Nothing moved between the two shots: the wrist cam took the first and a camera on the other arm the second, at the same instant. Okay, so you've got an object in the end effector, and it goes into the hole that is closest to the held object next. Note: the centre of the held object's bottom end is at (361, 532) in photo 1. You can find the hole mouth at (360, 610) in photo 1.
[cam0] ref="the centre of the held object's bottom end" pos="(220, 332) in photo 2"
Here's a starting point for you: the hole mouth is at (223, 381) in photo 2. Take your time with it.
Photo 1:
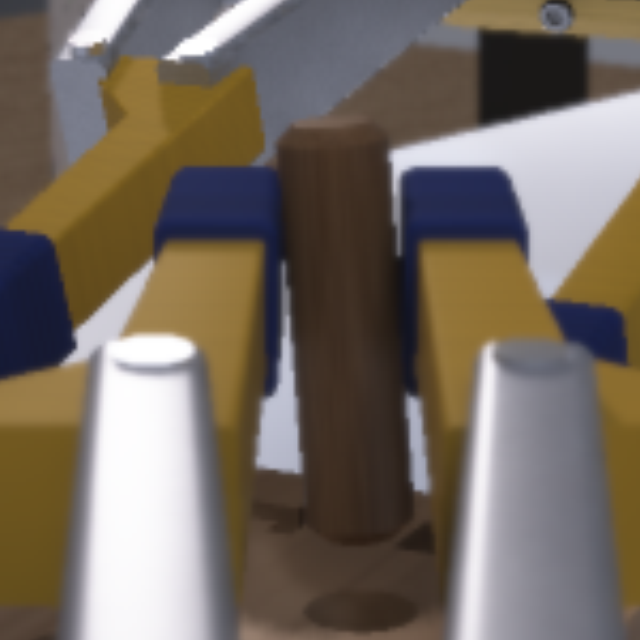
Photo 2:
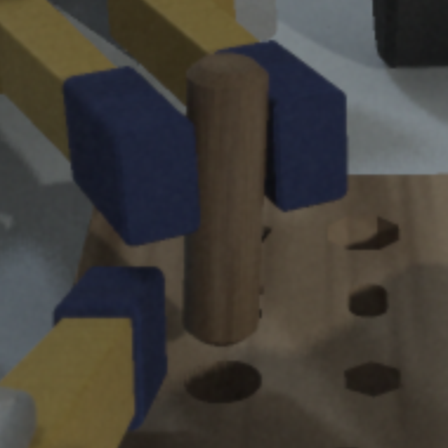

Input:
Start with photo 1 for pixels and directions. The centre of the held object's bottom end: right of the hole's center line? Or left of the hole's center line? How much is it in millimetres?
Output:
0.0 mm
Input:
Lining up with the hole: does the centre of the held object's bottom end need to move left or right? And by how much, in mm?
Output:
0.0 mm
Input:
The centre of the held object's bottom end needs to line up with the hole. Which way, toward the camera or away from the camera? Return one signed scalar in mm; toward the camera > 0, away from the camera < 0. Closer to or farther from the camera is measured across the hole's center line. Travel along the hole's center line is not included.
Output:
0.0
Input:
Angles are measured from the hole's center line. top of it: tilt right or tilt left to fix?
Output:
right
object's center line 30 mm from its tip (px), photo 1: (335, 180)
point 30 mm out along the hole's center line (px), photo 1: (361, 265)
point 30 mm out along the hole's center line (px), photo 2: (211, 162)
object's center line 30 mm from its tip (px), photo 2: (226, 103)
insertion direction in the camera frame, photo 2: [-0.01, 0.87, 0.50]
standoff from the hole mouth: 7.1 mm
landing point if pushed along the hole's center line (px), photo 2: (223, 381)
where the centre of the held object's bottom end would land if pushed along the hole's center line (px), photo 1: (361, 611)
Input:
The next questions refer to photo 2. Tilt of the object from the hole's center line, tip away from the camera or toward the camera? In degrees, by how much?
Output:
toward, 1 deg
